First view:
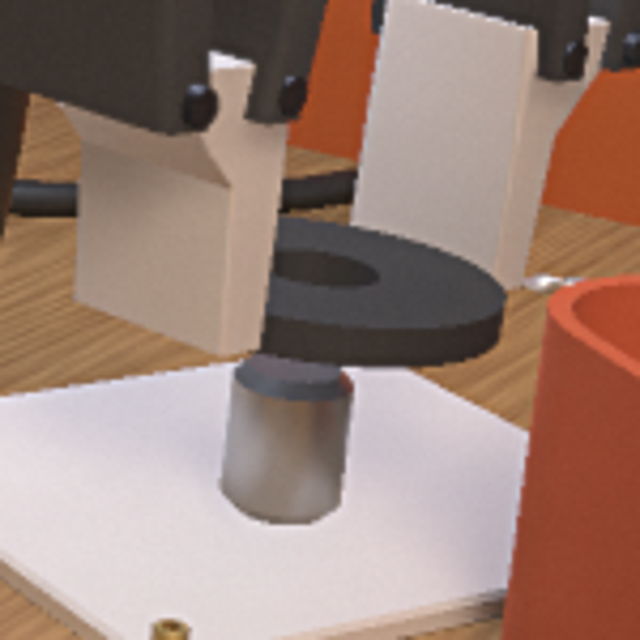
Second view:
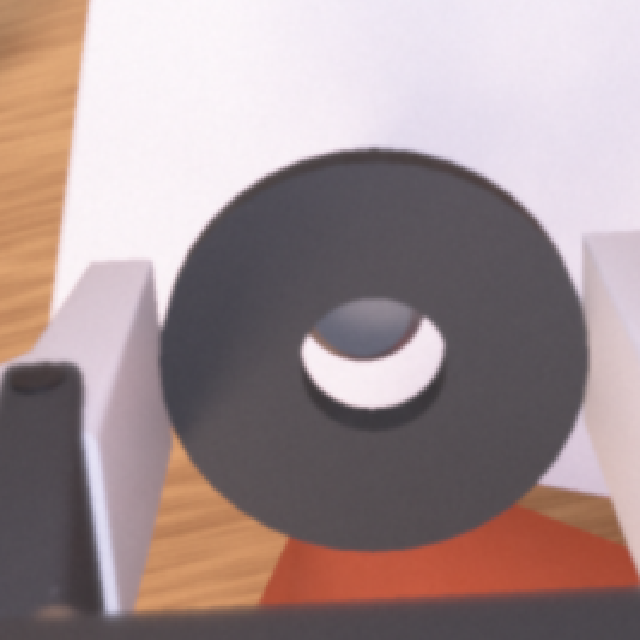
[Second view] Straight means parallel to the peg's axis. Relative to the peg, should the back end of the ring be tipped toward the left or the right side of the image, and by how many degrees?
Toward the left side, 3 degrees
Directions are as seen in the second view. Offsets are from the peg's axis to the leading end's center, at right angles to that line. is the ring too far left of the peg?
no
